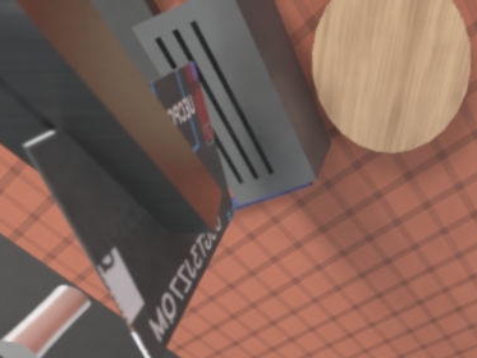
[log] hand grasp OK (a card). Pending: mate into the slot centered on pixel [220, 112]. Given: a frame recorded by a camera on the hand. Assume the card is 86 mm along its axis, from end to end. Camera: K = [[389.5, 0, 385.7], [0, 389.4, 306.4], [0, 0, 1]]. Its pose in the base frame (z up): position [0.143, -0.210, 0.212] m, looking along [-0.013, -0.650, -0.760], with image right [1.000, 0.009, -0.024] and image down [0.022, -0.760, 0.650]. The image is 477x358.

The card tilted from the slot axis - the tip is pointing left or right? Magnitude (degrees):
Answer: Left, 5°
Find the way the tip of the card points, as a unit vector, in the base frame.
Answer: [-0.09, -0.01, -1.00]
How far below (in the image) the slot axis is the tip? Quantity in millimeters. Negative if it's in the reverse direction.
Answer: +7.8
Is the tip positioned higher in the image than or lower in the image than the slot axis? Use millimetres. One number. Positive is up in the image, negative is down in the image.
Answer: -7.8
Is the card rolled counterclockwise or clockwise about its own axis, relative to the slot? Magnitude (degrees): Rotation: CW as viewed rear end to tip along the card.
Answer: Clockwise, 18°
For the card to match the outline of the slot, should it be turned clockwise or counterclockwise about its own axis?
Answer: Counterclockwise
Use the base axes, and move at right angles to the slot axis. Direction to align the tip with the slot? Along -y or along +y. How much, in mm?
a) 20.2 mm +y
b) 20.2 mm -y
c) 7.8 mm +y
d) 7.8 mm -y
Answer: c
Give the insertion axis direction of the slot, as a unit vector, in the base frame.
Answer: [0.00, 0.00, -1.00]
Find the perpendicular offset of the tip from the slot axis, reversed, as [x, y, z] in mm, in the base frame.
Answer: [-1.1, 7.8, 0.0]
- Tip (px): x=215, y=145
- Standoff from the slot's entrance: 14.2 mm
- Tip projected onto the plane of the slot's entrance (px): x=228, y=133
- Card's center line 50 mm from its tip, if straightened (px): x=151, y=206
